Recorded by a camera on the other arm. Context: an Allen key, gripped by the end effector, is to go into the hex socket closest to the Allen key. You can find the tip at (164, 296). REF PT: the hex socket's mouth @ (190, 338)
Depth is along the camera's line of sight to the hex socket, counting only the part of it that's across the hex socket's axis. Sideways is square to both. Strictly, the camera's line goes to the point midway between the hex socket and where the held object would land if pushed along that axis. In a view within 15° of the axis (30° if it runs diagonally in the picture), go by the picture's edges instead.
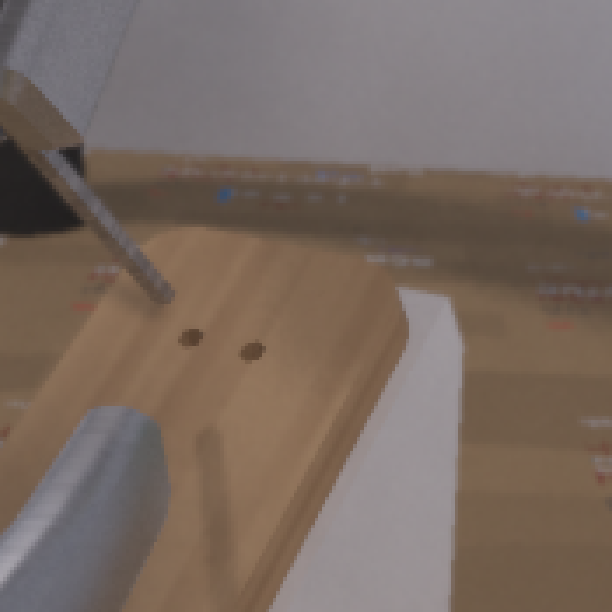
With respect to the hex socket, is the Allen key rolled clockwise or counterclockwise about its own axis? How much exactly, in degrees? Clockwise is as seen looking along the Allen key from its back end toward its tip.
Hard to tell from this view: somewhere between 36 degrees clockwise and 10 degrees counterclockwise. A closer look or another angle would help.

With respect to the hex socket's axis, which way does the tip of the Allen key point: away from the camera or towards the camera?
away

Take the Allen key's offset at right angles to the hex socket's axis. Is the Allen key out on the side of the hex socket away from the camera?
No

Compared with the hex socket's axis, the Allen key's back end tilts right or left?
left

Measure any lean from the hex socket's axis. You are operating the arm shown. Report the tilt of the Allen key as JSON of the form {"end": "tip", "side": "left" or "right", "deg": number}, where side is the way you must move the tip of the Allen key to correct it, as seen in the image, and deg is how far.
{"end": "tip", "side": "left", "deg": 7}

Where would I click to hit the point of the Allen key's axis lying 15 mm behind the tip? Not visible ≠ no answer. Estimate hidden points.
(101, 222)

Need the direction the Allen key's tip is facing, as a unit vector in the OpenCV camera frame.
[0.16, 0.39, 0.91]

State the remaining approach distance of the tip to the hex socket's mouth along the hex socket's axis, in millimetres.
9.2 mm

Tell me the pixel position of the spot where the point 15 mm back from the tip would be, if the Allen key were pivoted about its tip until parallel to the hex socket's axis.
(111, 203)

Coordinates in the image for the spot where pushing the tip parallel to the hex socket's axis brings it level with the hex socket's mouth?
(192, 346)
